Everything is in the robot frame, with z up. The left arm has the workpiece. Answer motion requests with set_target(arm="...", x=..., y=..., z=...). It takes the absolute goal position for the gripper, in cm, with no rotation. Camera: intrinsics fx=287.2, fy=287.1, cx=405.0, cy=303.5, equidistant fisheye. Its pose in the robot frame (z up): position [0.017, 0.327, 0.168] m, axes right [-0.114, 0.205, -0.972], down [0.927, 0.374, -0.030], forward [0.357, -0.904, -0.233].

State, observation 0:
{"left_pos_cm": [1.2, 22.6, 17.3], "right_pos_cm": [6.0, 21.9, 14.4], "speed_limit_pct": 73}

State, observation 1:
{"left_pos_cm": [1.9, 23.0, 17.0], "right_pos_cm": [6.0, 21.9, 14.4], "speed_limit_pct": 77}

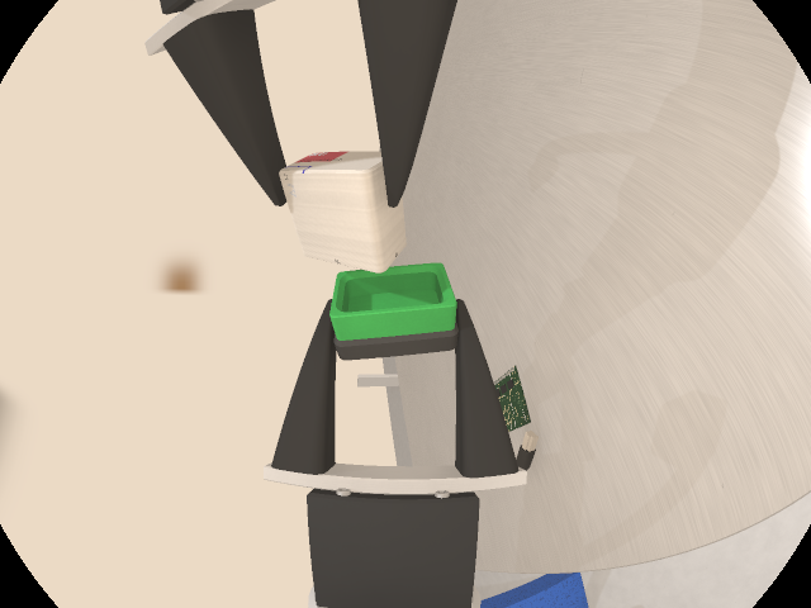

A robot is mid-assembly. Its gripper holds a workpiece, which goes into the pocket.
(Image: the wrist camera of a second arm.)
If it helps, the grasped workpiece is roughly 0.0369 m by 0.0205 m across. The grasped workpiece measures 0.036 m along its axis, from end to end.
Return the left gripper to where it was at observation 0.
set_target(arm="left", x=1.2, y=22.6, z=17.3)

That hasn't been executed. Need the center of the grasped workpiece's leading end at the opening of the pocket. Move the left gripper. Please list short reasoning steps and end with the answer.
Now at [1.9, 23.0, 17.0]
Move by [1.2, 0.5, -1.5]
x: 1.9 + 1.2 = 3.1
y: 23.0 + 0.5 = 23.5
z: 17.0 - 1.5 = 15.5
=> set_target(arm="left", x=3.1, y=23.5, z=15.5)
